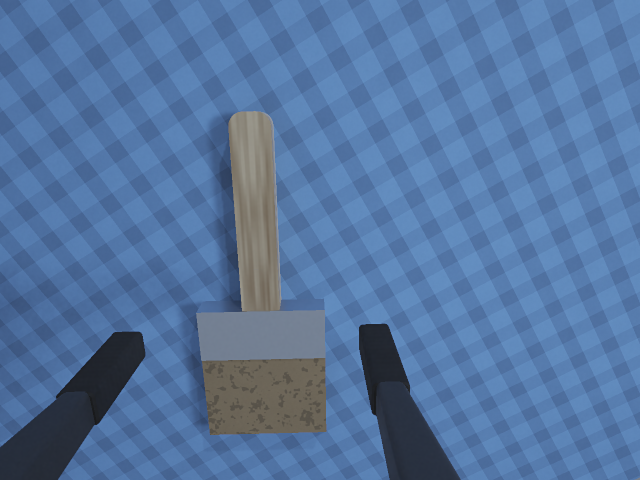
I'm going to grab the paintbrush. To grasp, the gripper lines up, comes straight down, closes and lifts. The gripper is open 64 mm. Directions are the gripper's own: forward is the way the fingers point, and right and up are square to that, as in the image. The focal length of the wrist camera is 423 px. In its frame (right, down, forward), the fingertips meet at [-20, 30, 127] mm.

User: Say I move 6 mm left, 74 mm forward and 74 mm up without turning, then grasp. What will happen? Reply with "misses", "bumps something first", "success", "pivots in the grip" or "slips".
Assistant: misses

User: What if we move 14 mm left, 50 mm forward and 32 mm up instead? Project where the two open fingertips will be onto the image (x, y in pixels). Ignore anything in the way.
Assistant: [145, 205] and [308, 201]

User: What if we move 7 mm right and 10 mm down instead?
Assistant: [171, 372] and [379, 366]

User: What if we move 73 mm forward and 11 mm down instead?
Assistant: [206, 283] and [342, 279]

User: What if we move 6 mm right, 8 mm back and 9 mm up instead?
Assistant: [152, 330] and [384, 323]

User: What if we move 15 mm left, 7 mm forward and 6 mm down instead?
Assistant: [110, 349] and [310, 343]

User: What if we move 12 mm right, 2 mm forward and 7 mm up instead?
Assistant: [184, 318] and [398, 311]

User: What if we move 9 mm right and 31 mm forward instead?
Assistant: [201, 299] and [374, 294]
